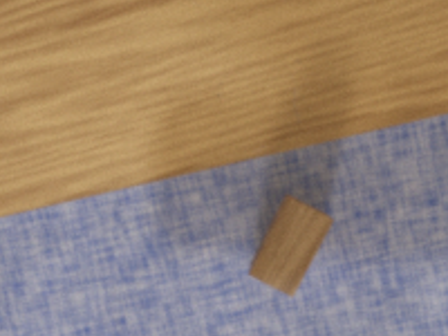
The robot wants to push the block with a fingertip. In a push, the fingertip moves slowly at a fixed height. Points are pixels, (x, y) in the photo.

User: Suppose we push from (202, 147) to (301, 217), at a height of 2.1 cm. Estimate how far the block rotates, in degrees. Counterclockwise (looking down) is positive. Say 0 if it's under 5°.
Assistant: -46
